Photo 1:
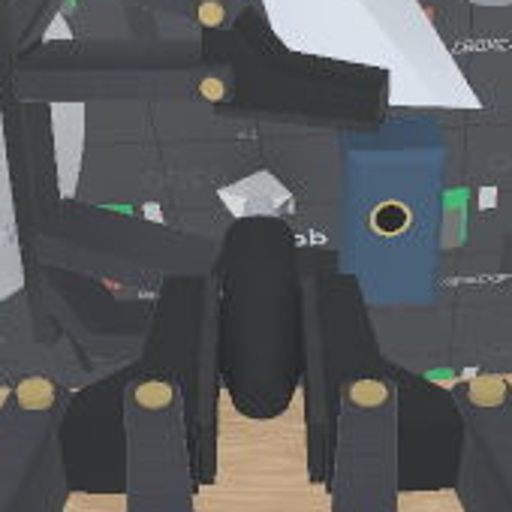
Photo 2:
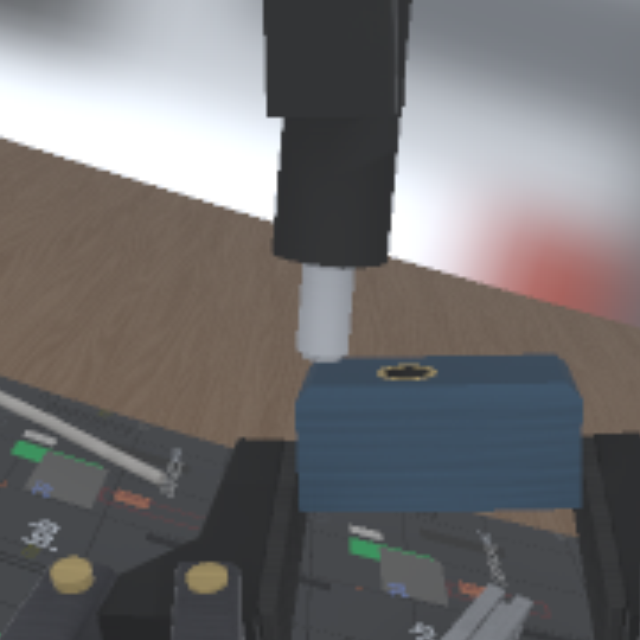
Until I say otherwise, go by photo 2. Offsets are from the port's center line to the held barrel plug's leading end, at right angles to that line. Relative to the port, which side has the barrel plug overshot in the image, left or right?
Left

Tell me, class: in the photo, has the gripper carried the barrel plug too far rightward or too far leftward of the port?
It has carried it too far leftward.

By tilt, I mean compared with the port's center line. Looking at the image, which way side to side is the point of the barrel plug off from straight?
Left

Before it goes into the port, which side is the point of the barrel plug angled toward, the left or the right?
It's angled toward the left.

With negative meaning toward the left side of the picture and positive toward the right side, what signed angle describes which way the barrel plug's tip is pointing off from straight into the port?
-6.2°

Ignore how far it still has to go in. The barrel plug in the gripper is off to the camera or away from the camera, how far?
To the camera, 23.7 mm.

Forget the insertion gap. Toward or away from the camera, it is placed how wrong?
Too much toward the camera
